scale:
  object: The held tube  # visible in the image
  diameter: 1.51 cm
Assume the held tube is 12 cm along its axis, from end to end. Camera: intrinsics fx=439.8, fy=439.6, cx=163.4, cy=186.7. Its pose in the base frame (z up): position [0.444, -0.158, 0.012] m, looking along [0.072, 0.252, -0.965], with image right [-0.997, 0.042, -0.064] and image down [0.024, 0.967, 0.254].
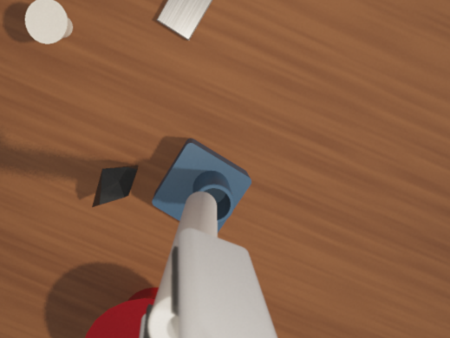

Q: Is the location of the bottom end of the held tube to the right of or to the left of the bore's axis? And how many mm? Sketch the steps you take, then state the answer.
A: Tip at [200, 207], bore at [213, 204]
Gap along the axis ≈ 0.9 mm
Pushed straight in, it lands at [200, 206]
Its miss has a component of 12.9 px to the left
Scale that way ≈ 2.1 px/mm
Offset = 12.9 / 2.1 = 6.1 mm
Answer: 6.1 mm left

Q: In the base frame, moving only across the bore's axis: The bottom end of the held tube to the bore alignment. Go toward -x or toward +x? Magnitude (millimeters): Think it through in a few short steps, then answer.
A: Move to the right ≈ 6.1 mm, along [-1.00, -0.08, 0.00]
Move away from the viewer ≈ -0.3 mm, along [-0.08, 1.00, 0.00]
x: 6.1 × -1.0 + -0.3 × -0.08 = -6.1 mm
Answer: 6.1 mm -x

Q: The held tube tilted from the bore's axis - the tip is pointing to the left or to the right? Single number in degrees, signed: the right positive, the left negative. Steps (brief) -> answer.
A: Tip at [200, 207]
30 mm back along its center line: [198, 222]
If it were straight, that would be at [202, 228]
The difference has a component of 2.8 px to the left
At about 2.44 px/mm, that's 2.8 / 2.44 = 1.1 mm
Its rear end leans asin(1.1 / 30) = 2° that way, so its tip points to the right
Answer: 2

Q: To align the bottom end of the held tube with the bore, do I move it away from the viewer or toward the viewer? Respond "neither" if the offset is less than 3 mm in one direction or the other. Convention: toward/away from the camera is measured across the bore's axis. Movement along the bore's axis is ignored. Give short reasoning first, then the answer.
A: Tip at [200, 207], bore at [213, 204]
Gap along the axis ≈ 0.9 mm
Pushed straight in, it lands at [200, 206]
Its miss has a component of 0.6 px away from the viewer
Scale that way ≈ 2.0 px/mm
Offset = 0.6 / 2.0 = 0.3 mm
Answer: neither

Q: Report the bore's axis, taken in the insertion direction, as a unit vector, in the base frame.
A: [0.00, 0.00, -1.00]

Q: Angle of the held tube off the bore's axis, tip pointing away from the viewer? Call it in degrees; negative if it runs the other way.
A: 5

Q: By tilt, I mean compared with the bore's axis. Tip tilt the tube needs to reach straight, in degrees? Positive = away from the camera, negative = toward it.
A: -5°

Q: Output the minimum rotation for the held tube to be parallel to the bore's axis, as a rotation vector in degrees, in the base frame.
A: [-5, -3, 0]
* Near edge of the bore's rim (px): [211, 188]
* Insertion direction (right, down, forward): [0.06, -0.25, 0.97]
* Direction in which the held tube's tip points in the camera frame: [0.11, -0.17, 0.98]
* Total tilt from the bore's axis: 6 degrees
